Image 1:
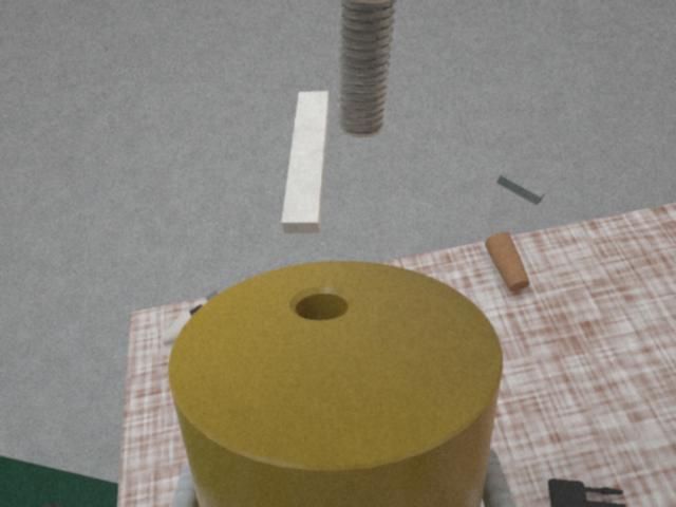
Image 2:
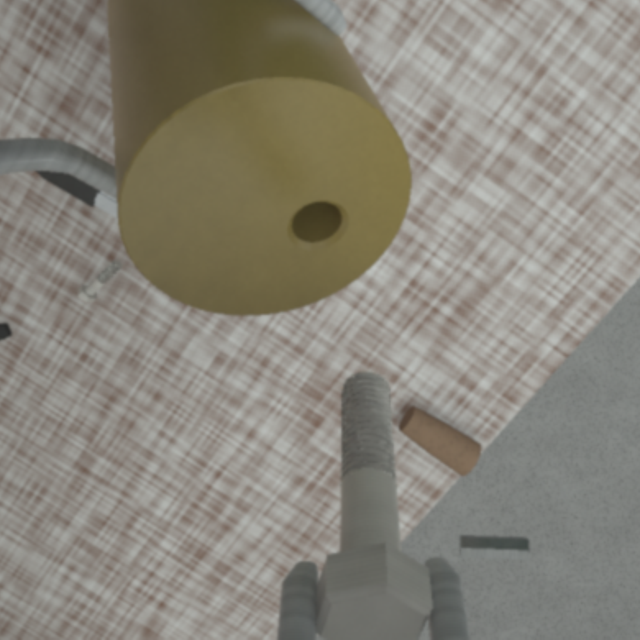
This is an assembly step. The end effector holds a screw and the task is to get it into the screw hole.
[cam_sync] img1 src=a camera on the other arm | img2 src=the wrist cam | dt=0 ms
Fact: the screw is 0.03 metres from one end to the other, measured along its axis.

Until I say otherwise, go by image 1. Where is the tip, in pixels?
[359, 126]

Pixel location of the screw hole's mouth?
[321, 302]

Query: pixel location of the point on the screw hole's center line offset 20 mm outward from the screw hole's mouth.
[313, 154]

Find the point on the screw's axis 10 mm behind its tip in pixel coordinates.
[365, 44]

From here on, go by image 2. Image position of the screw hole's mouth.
[318, 225]

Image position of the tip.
[365, 388]

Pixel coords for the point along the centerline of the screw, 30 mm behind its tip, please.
[372, 626]

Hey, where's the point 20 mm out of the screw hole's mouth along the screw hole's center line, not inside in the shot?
[358, 332]

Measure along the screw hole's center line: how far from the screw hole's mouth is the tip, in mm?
21.8 mm

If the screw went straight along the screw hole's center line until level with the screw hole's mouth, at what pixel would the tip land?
[323, 270]

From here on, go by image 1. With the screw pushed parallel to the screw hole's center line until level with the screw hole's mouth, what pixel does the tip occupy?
[361, 278]

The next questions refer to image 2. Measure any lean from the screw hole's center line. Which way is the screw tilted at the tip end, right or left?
Right

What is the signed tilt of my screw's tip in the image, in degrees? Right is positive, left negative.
12.1°

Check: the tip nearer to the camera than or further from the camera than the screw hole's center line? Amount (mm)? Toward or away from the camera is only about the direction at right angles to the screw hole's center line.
Further, 8.4 mm

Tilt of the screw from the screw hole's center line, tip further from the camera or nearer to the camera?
Further

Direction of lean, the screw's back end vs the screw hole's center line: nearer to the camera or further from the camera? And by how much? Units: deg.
Nearer, 14.4 deg
